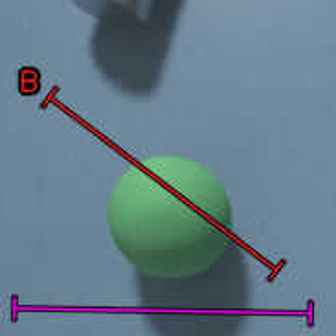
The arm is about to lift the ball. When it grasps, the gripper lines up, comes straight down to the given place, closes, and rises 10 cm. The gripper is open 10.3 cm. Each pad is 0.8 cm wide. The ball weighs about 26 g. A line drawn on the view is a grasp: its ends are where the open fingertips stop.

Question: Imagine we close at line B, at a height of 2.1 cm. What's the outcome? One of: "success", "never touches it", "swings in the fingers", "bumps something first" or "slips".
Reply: success
